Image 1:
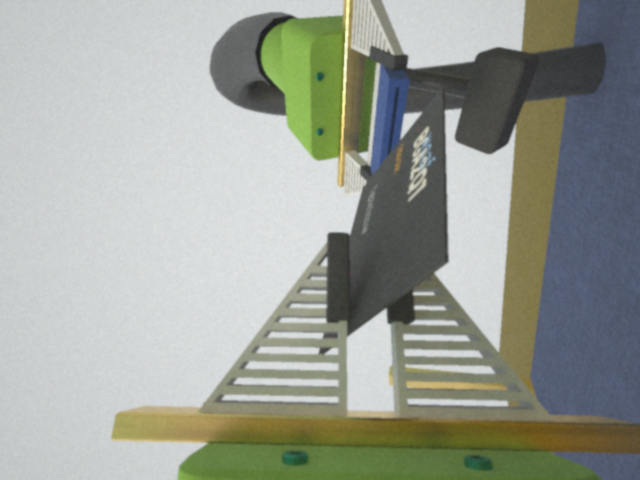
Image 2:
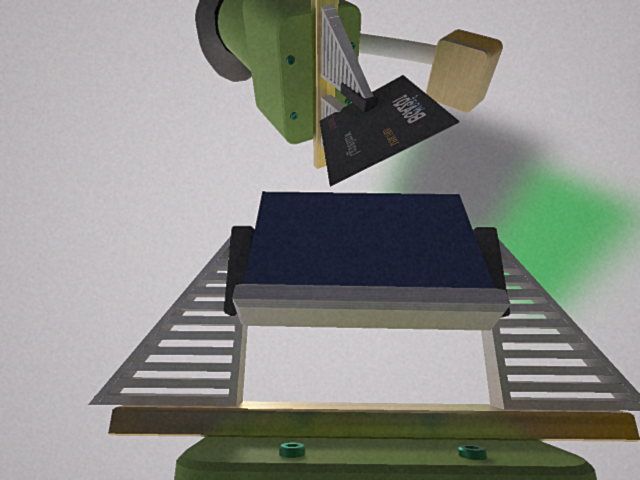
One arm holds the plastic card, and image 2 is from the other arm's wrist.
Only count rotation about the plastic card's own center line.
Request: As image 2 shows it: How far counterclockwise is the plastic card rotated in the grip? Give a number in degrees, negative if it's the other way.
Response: 27
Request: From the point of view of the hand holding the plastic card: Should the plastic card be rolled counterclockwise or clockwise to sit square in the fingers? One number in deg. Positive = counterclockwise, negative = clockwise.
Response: 27
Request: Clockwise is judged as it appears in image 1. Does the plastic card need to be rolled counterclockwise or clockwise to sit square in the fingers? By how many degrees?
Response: 27 deg counterclockwise
